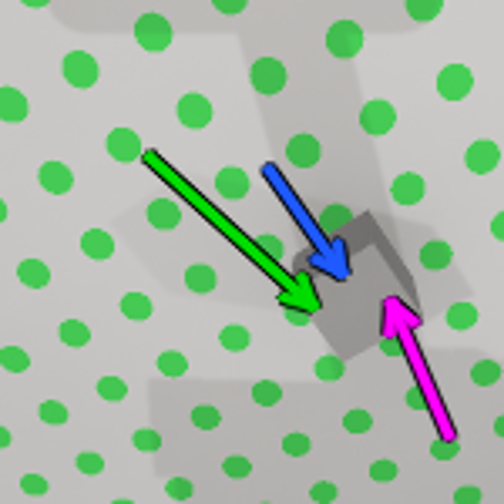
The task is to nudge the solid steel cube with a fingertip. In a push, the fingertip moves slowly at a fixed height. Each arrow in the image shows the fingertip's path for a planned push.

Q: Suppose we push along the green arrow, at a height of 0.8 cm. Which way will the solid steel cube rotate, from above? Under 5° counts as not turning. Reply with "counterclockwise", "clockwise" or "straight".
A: counterclockwise
